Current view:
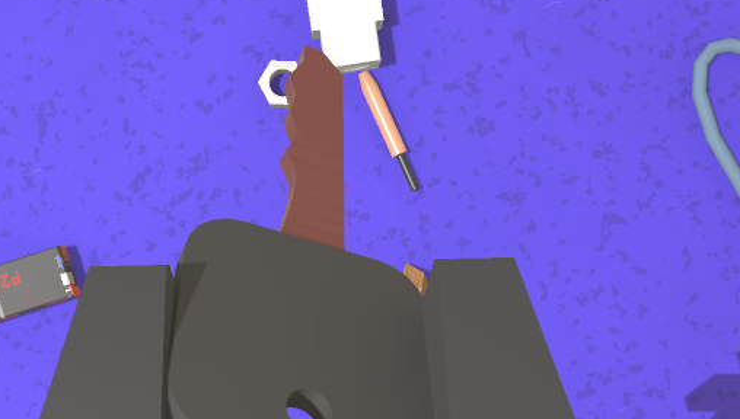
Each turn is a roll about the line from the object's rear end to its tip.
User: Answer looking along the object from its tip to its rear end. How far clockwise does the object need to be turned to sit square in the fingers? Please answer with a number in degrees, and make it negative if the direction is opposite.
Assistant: 23
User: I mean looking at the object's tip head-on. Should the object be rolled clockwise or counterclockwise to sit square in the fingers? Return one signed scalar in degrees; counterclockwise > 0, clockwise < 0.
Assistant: -23
